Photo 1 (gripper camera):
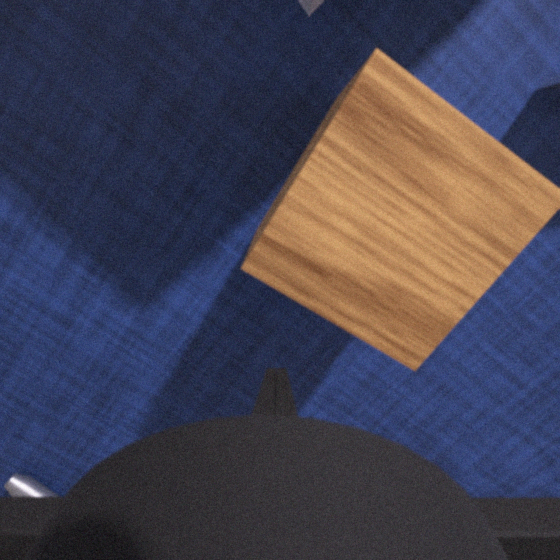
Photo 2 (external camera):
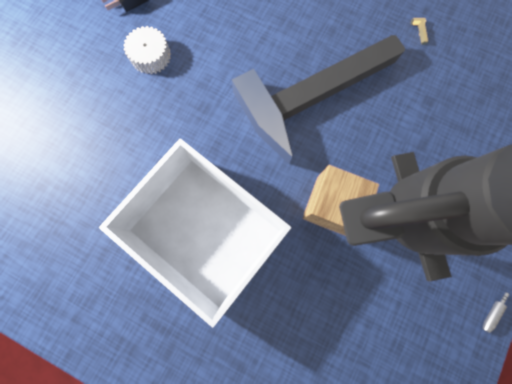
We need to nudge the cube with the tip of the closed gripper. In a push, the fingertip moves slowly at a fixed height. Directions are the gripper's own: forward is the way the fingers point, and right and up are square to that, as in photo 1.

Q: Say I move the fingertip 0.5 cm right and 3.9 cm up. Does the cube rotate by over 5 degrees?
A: Yes.

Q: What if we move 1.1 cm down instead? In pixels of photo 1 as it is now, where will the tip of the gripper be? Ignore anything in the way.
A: (277, 403)

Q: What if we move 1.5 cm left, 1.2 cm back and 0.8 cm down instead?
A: (222, 425)

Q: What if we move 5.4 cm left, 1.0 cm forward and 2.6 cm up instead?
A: (98, 280)
